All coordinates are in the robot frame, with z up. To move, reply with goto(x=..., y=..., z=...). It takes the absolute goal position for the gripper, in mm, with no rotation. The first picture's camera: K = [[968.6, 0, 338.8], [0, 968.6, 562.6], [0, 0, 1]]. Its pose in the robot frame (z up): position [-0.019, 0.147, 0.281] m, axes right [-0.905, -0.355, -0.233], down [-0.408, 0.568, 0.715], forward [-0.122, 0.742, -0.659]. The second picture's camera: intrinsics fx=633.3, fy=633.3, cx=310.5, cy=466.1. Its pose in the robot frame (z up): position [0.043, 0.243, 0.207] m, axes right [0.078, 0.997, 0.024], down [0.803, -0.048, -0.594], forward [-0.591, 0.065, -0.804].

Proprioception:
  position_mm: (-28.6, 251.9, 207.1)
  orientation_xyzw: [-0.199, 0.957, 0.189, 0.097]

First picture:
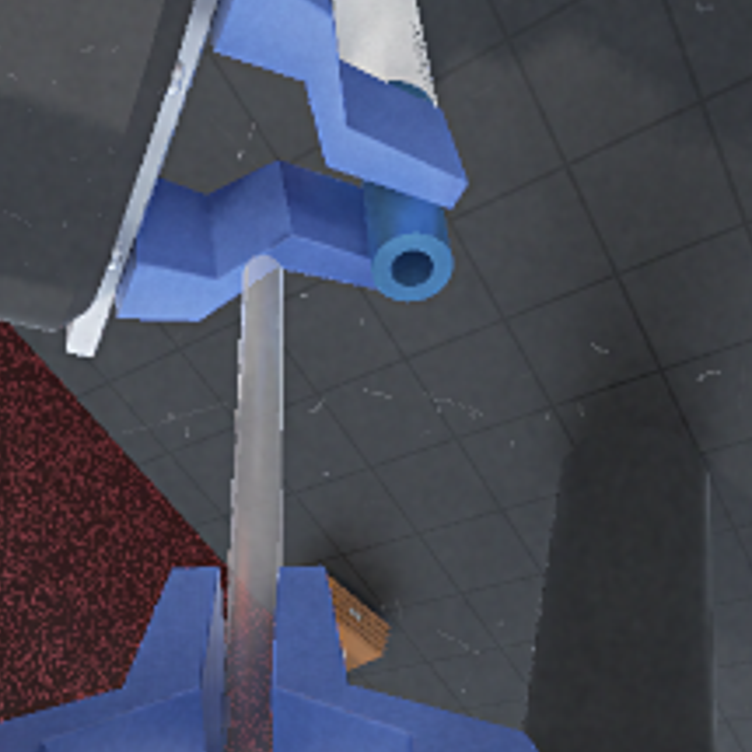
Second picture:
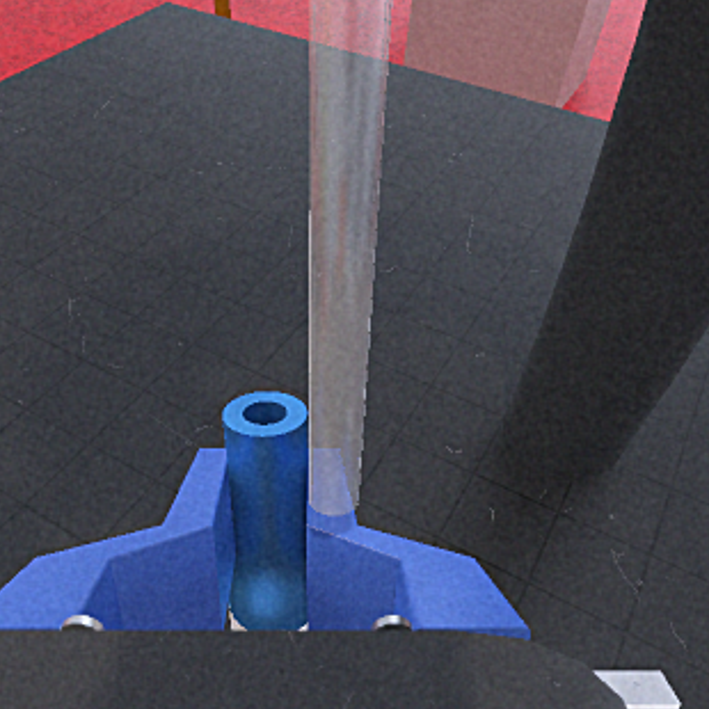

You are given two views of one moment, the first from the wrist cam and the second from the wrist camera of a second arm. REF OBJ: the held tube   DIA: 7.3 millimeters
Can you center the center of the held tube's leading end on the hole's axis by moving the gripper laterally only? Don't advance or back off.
goto(x=-52.8, y=242.6, z=199.6)
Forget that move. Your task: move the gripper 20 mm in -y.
goto(x=-28.6, y=231.9, z=207.1)
